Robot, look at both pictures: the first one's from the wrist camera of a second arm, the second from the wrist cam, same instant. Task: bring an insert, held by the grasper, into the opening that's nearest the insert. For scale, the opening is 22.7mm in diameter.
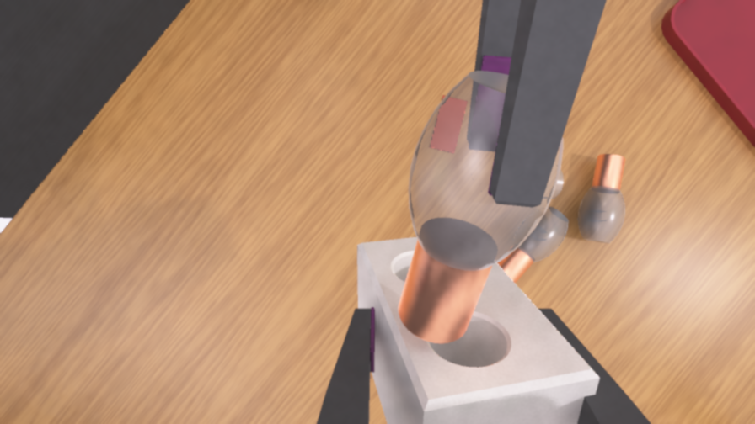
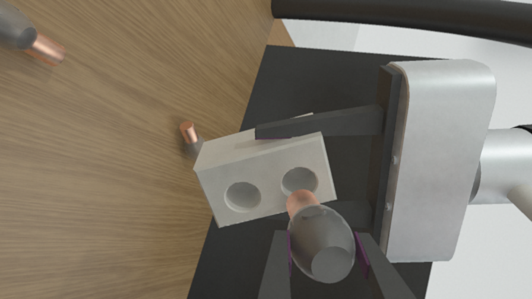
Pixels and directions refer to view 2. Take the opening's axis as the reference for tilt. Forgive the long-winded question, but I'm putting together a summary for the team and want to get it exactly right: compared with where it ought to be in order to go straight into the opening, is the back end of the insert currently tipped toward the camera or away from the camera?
Toward
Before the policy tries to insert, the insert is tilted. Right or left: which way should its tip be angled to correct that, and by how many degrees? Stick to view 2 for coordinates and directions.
Right, 7 degrees
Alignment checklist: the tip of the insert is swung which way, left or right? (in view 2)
left
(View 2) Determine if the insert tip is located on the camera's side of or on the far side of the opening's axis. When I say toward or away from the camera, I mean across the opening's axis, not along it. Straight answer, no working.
Far side
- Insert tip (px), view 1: (431, 317)
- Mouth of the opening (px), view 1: (467, 336)
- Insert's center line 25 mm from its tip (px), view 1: (456, 246)
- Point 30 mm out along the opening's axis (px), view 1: (477, 245)
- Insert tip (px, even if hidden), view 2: (301, 203)
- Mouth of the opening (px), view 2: (299, 183)
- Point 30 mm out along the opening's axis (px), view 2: (304, 211)
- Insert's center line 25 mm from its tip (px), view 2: (310, 221)
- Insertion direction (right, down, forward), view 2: [-0.01, -0.43, 0.90]
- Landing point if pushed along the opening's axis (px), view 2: (300, 197)
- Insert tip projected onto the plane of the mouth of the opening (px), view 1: (430, 337)
